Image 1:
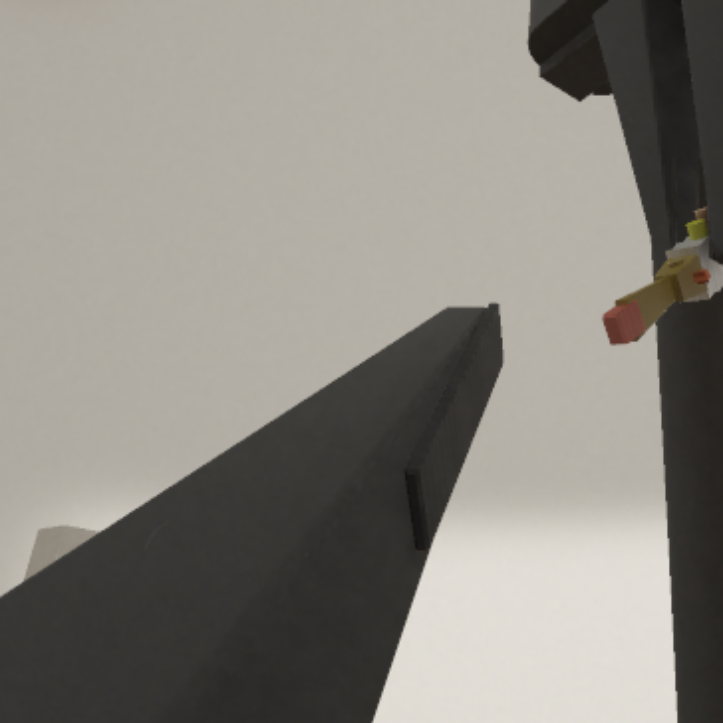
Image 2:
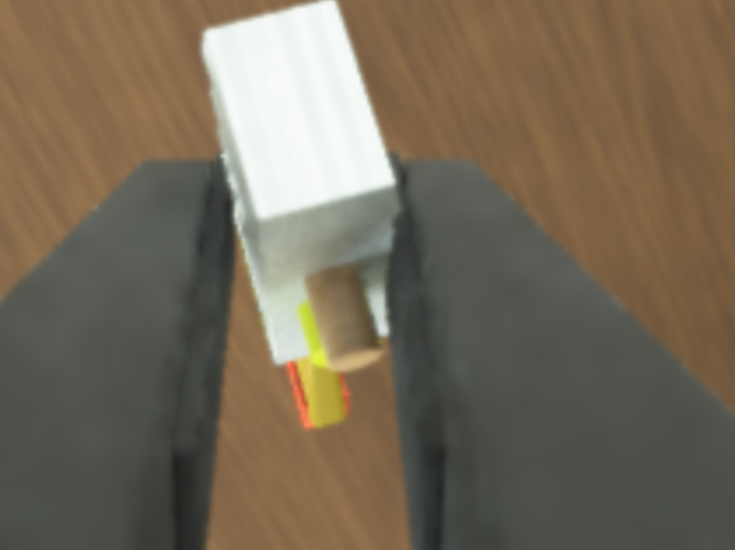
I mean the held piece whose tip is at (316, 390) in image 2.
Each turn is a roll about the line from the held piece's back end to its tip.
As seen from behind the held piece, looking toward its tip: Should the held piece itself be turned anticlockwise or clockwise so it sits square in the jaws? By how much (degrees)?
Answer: 15 deg clockwise

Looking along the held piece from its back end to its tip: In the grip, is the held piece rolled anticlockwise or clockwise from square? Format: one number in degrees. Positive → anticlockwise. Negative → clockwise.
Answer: 15

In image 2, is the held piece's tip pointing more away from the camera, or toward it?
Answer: Away
